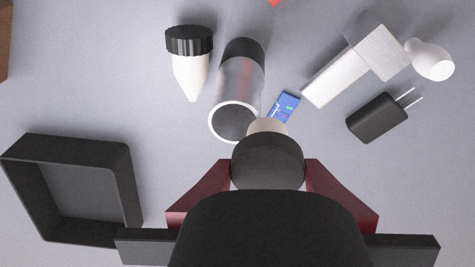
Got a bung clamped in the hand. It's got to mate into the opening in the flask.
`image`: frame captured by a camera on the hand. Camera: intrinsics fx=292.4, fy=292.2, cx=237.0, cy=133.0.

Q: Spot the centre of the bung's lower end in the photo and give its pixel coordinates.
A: (266, 133)
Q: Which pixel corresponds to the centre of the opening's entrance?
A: (234, 123)
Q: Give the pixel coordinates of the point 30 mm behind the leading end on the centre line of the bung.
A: (267, 170)
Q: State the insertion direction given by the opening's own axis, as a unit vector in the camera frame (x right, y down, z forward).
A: [0.07, -0.60, 0.80]
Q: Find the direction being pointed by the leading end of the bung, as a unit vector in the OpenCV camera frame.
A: [0.07, -0.60, 0.80]
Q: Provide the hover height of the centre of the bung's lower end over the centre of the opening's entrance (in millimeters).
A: 1.4 mm
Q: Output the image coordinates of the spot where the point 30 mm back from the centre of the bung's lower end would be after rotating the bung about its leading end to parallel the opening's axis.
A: (267, 170)
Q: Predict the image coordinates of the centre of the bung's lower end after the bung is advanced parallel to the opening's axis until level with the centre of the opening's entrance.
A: (266, 131)
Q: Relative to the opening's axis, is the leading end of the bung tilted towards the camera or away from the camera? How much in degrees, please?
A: 0 degrees
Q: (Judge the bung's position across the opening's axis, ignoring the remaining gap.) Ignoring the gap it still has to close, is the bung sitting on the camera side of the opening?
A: No
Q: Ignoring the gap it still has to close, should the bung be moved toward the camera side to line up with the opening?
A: Yes
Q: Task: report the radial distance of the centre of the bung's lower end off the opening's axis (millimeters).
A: 19.2 mm
